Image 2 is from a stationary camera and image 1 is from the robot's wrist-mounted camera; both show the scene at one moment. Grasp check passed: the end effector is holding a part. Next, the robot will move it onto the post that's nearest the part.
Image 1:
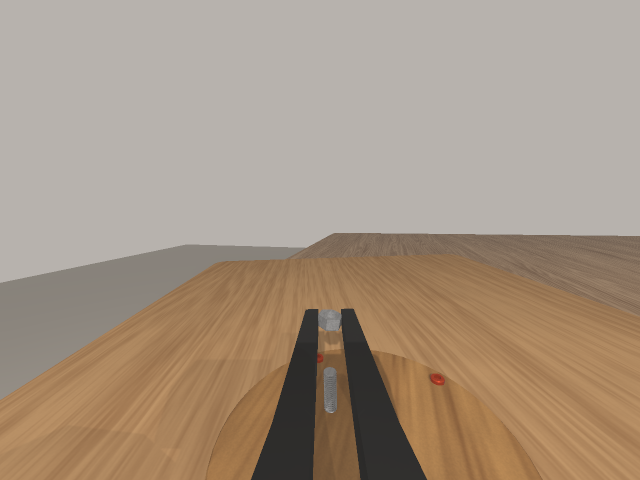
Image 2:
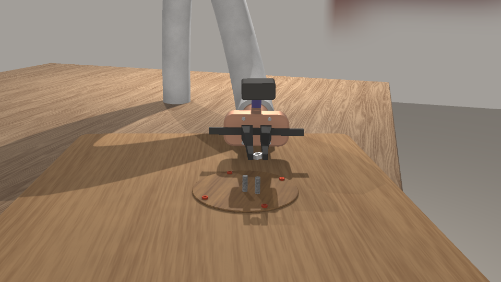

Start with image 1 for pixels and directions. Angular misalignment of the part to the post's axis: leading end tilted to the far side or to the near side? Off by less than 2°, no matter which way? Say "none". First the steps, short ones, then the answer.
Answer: Leading end at (329, 325)
10 mm back along its center line: (332, 303)
If it were straight, that would be at (328, 303)
The difference has a component of 0.0 px to the near side
At about 0.93 px/mm, that's 0.0 / 0.93 = 0.0 mm
Its top leans asin(0.0 / 10) = 0° that way
Answer: none
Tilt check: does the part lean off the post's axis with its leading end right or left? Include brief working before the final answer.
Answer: Leading end at (329, 325)
10 mm back along its center line: (332, 303)
If it were straight, that would be at (328, 303)
The difference has a component of 3.5 px right
At about 2.33 px/mm, that's 3.5 / 2.33 = 1.5 mm
Its top leans asin(1.5 / 10) = 9° that way, so its leading end points left
Answer: Left
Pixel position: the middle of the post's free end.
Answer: (329, 371)
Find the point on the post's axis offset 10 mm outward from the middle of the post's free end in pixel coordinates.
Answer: (329, 350)
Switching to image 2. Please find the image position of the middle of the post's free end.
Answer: (257, 177)
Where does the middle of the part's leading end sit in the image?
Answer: (258, 158)
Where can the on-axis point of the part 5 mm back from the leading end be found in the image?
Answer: (257, 153)
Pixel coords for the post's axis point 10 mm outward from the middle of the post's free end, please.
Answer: (257, 168)
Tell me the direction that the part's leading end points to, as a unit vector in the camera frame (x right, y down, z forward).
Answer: [0.13, 0.95, 0.28]
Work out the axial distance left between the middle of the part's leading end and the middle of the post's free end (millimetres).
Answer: 21.8
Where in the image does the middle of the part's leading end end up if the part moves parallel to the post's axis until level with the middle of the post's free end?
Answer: (257, 177)
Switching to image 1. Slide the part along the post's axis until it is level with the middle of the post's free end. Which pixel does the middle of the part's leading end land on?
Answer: (329, 371)
